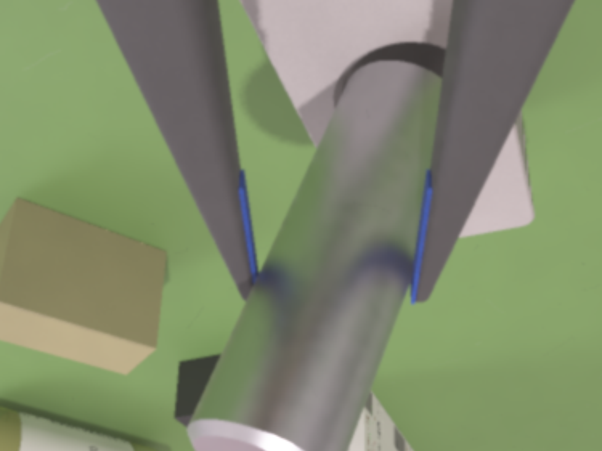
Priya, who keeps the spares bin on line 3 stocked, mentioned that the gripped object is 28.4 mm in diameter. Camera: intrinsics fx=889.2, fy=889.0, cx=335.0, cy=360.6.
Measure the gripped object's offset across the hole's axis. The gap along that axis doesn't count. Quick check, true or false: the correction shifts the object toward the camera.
False
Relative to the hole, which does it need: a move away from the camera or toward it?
away
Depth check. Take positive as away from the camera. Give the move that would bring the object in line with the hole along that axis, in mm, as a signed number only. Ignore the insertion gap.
+2.3
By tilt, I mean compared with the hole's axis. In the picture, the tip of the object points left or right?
right
